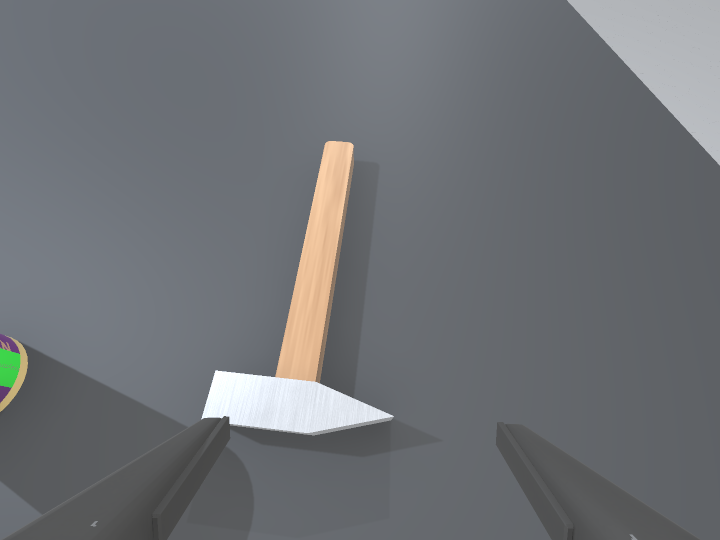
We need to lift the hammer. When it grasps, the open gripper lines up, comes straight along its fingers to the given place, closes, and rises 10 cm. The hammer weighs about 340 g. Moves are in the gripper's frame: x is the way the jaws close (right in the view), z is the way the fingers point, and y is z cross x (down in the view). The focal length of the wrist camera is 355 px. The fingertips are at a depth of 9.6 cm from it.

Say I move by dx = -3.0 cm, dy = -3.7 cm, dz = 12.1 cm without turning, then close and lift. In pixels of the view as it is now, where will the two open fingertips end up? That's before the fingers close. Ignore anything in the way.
(255, 252) and (375, 253)

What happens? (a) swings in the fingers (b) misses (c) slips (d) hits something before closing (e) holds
b
